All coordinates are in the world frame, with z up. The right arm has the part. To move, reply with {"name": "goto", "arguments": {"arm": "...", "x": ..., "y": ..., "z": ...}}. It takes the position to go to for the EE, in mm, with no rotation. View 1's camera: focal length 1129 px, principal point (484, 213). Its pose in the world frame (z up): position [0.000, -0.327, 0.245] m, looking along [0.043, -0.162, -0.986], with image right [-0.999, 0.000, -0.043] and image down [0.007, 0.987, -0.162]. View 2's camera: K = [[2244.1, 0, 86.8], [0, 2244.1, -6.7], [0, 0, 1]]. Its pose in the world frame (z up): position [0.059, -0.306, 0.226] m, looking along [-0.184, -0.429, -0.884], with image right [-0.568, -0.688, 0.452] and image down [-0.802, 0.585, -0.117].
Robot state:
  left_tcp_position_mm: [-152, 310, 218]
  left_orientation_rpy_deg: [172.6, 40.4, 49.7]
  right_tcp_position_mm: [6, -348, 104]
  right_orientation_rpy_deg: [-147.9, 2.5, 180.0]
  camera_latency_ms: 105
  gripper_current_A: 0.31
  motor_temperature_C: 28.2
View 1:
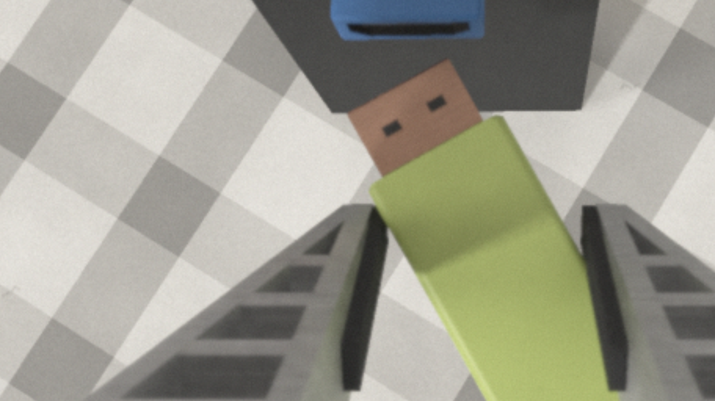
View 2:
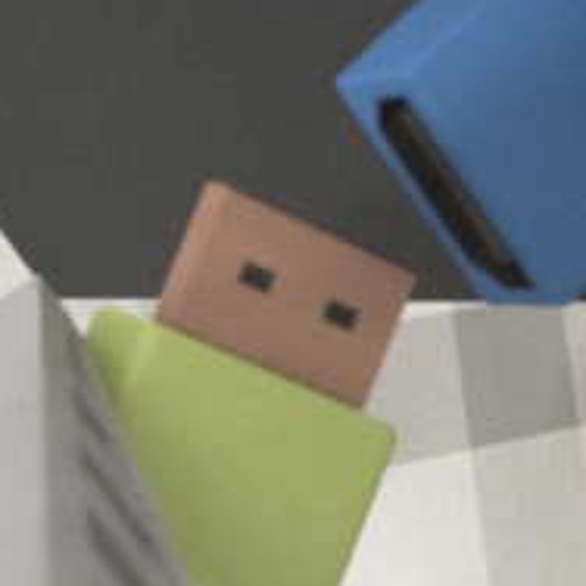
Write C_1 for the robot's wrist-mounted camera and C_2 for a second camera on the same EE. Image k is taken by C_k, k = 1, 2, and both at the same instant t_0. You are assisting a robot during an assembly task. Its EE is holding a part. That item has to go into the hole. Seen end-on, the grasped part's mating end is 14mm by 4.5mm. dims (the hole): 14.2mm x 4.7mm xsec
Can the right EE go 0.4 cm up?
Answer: {"name": "goto", "arguments": {"arm": "right", "x": 6, "y": -348, "z": 108}}
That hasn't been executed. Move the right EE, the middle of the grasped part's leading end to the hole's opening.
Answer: {"name": "goto", "arguments": {"arm": "right", "x": 4, "y": -353, "z": 111}}
